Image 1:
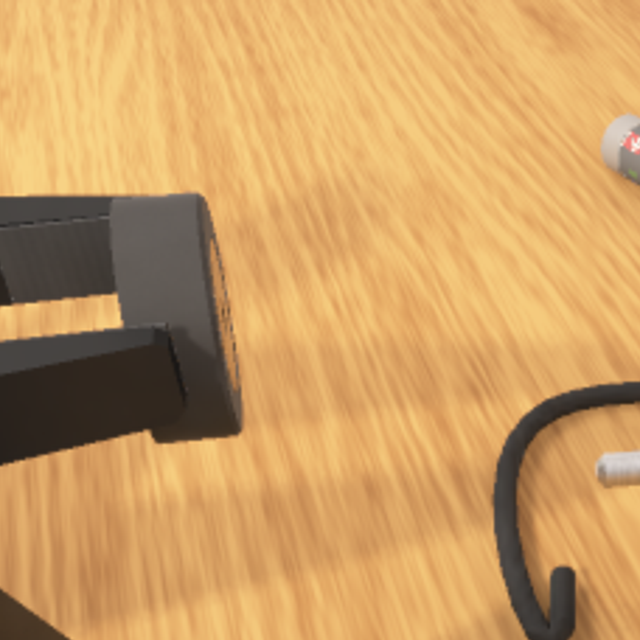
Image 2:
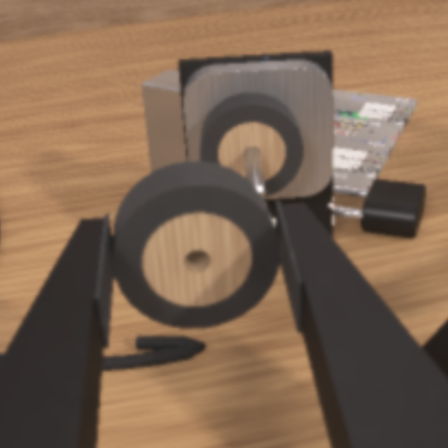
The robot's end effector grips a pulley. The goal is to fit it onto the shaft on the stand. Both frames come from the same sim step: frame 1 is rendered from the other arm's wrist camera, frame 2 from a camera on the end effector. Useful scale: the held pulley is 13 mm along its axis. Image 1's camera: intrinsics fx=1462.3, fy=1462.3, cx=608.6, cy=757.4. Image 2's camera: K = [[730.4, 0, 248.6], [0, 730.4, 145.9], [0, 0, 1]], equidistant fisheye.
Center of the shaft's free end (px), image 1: (597, 471)
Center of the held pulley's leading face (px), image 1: (223, 316)
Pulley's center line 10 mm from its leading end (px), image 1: (159, 322)
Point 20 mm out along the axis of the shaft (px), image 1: (475, 481)
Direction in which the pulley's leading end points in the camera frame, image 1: [0.98, -0.14, 0.15]
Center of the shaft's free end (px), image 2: (256, 195)
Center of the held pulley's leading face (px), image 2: (192, 232)
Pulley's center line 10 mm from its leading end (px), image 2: (196, 253)
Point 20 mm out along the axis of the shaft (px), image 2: (260, 228)
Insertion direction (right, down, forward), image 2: [-0.05, -0.42, 0.90]
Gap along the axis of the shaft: 57.6 mm
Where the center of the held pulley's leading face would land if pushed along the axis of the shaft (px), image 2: (196, 132)
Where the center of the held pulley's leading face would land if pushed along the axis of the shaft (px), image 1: (582, 289)
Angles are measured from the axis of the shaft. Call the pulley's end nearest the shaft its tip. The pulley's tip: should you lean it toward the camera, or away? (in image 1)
toward
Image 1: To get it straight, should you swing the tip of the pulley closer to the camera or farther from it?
closer
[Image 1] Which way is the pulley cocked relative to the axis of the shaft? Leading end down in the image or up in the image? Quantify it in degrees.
Up, 1°
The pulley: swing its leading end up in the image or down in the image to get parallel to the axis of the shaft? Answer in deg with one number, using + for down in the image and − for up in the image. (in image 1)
1
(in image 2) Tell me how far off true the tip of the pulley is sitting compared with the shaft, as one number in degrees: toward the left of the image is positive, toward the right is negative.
6°
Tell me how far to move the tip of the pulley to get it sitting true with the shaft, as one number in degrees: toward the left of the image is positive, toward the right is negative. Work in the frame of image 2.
-6°
